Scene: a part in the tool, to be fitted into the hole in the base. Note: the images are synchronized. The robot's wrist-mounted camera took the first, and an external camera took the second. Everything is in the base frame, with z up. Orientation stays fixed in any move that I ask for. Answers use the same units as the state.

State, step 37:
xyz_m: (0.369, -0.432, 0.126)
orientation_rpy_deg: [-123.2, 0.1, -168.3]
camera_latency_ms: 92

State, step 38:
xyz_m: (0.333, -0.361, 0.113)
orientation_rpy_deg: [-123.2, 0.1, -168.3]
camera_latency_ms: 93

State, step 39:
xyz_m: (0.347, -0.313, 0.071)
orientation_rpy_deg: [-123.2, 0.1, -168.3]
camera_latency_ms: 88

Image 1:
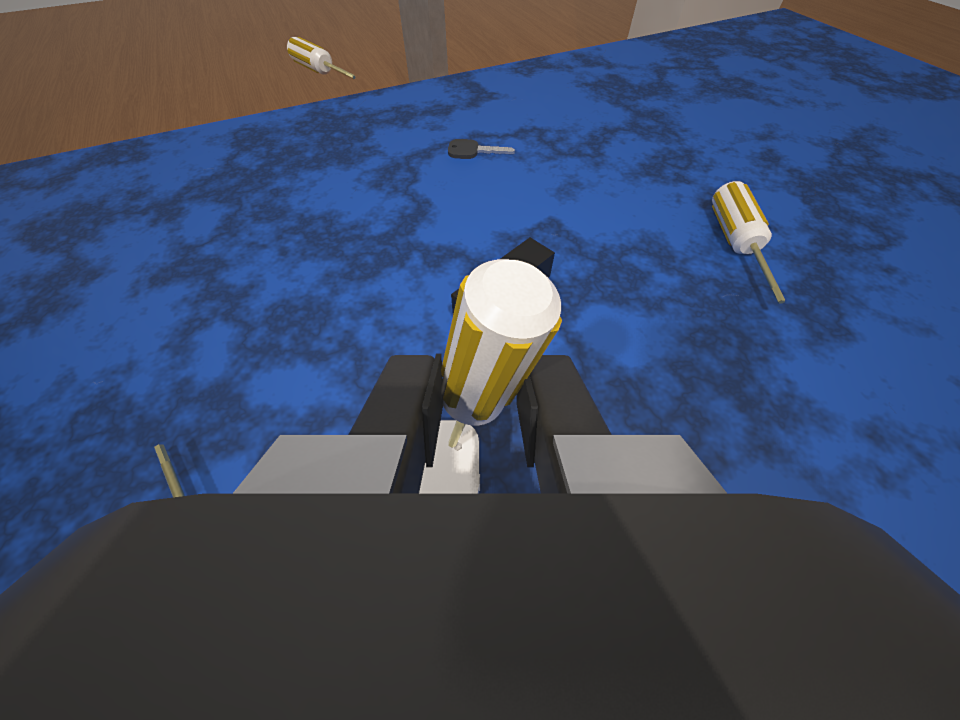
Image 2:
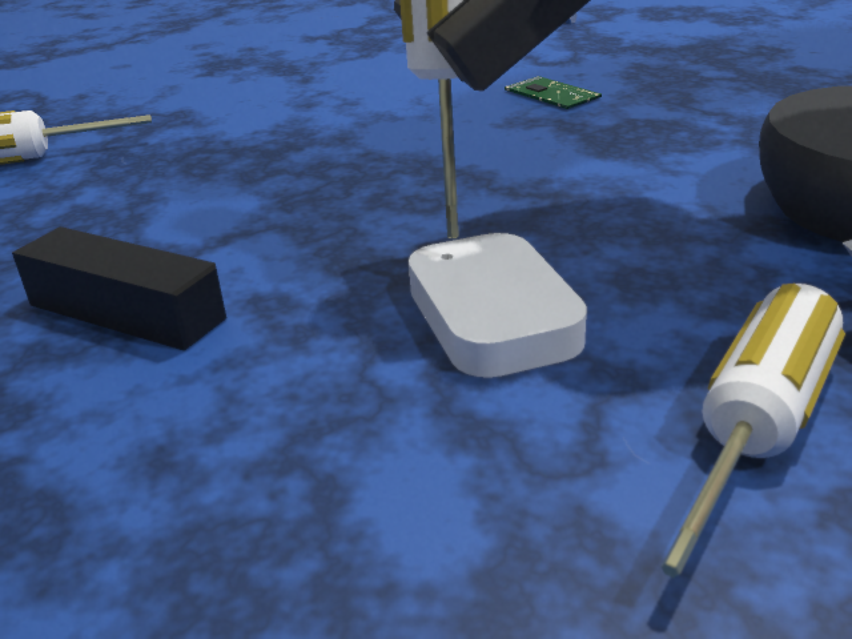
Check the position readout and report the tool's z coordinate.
0.071

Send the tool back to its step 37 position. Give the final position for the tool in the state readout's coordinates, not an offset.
(0.369, -0.432, 0.126)

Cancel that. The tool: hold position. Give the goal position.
(0.347, -0.313, 0.071)
